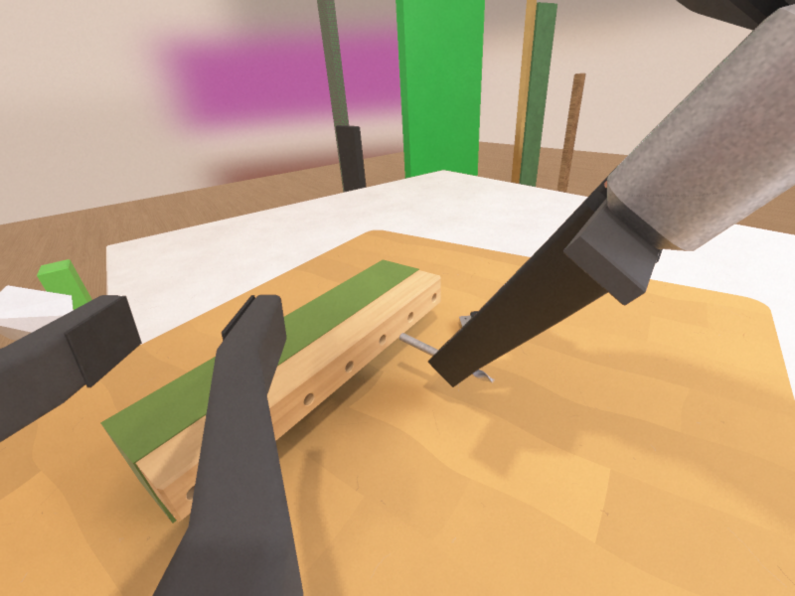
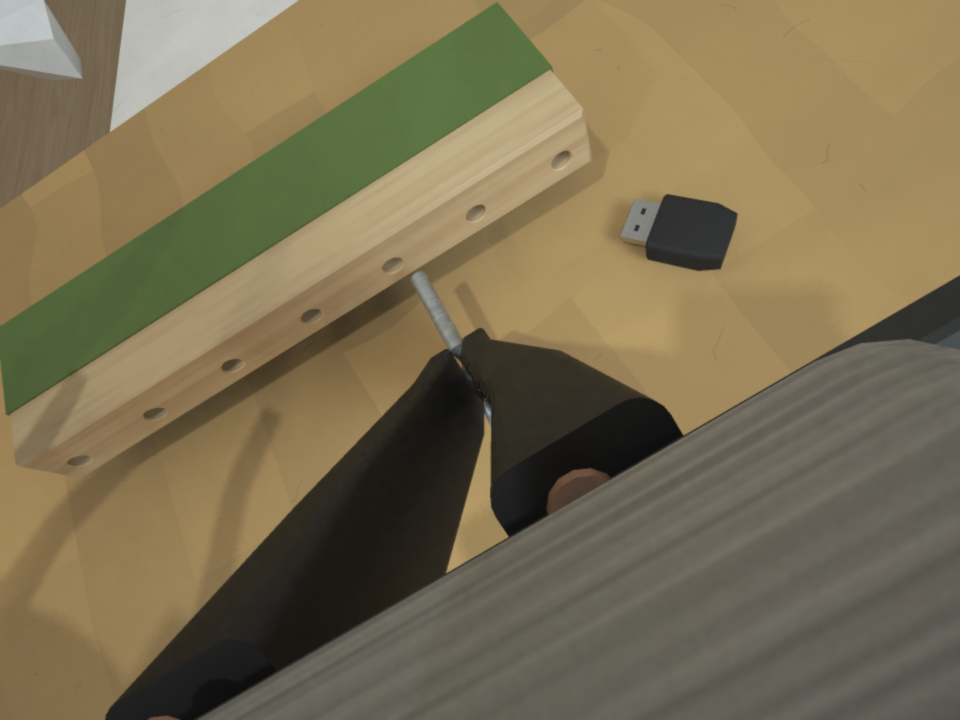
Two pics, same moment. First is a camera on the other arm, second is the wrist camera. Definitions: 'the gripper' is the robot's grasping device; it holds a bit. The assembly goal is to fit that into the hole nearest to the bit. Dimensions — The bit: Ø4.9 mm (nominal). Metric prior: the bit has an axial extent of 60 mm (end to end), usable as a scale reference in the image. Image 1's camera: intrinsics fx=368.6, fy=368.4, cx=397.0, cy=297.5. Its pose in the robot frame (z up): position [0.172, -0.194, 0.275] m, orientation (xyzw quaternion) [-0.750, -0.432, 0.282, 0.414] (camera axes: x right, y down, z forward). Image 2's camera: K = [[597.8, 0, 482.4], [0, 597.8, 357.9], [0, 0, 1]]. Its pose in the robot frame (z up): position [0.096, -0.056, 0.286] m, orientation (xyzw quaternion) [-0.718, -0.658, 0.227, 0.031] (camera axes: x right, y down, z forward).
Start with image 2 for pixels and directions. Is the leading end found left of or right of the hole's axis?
right
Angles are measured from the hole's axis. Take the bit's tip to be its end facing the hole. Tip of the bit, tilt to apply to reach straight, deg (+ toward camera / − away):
-5.8°
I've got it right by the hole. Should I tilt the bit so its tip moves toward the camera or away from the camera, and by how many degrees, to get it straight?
Tip away from the camera, 5.8°
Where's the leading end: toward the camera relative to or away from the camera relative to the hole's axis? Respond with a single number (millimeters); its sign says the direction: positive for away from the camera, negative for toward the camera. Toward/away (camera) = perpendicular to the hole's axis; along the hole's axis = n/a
-3.8
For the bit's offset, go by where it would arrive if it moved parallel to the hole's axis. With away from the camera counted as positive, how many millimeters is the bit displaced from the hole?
-3.8 mm
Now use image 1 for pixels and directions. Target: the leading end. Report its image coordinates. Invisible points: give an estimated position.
(401, 336)
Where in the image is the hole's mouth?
(382, 339)
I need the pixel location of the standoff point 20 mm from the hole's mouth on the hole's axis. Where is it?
(409, 350)
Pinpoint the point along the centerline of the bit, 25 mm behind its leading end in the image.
(436, 353)
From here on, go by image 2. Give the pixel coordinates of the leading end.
(417, 275)
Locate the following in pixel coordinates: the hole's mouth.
(393, 265)
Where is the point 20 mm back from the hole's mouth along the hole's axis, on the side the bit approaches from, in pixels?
(418, 315)
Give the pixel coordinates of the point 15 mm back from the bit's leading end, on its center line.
(439, 316)
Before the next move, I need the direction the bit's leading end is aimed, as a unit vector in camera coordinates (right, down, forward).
[-0.46, -0.82, 0.35]
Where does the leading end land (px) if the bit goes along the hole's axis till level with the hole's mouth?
(404, 251)
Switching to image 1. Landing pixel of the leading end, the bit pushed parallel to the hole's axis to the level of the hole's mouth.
(388, 331)
